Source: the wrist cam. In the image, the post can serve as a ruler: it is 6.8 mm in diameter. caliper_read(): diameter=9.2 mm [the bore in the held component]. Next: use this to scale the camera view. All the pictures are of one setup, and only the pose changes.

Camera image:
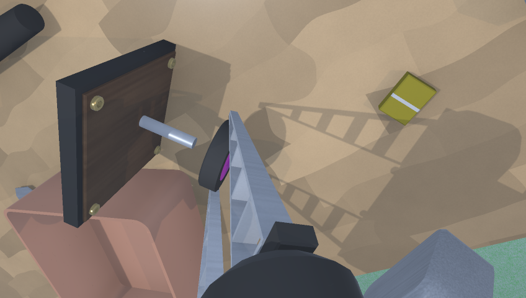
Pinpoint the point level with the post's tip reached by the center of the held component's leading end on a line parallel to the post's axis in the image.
(194,143)

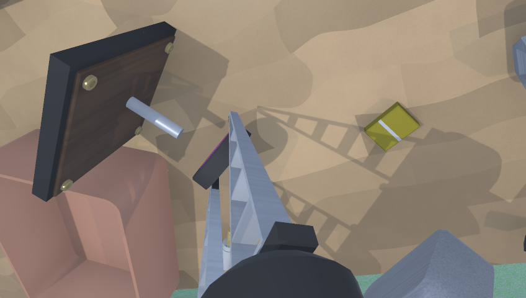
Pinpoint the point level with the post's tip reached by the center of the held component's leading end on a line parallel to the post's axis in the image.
(182,129)

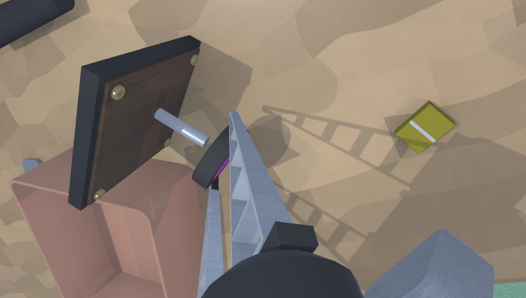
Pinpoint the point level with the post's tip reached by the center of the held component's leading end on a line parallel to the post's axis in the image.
(204,144)

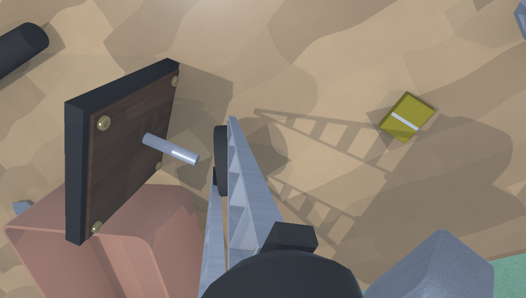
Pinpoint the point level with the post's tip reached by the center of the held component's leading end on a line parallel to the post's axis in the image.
(200,153)

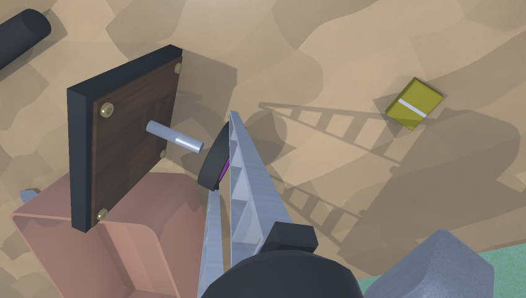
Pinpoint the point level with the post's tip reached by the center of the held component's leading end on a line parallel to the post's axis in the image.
(202,145)

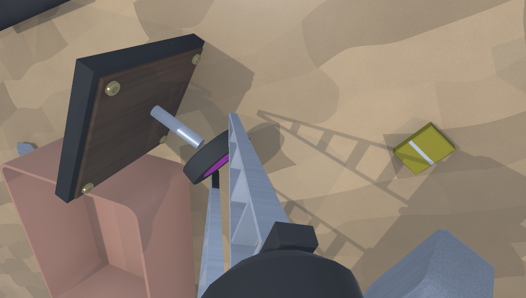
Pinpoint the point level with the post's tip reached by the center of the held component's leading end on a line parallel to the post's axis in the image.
(203,142)

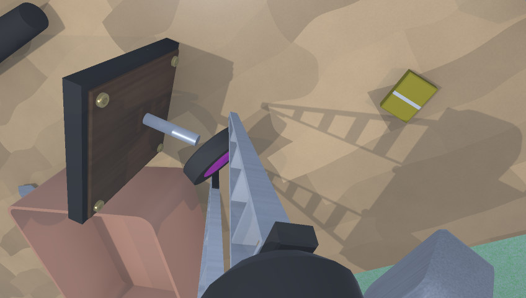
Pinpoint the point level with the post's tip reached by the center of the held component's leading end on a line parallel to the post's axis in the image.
(196,141)

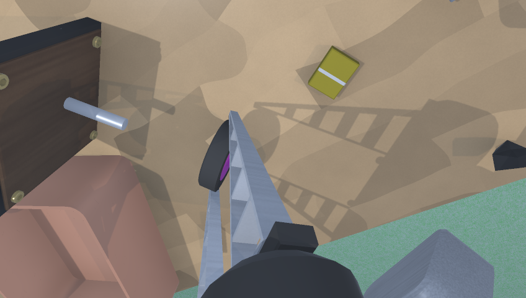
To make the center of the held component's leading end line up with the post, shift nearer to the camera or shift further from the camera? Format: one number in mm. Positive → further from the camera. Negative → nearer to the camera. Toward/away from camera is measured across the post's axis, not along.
-1.2
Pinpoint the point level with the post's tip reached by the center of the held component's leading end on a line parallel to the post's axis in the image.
(128,119)
